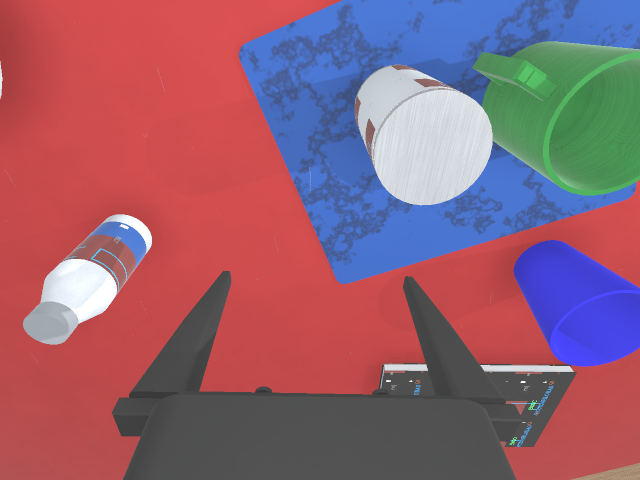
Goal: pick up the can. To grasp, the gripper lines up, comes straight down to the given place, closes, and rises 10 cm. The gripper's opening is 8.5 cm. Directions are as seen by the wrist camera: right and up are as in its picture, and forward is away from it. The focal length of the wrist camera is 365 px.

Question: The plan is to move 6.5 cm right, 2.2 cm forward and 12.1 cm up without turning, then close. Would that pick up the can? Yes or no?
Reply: No

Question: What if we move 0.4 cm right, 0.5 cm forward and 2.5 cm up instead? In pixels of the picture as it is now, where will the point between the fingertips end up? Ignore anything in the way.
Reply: (325, 227)

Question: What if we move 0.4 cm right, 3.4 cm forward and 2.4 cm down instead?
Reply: (326, 313)
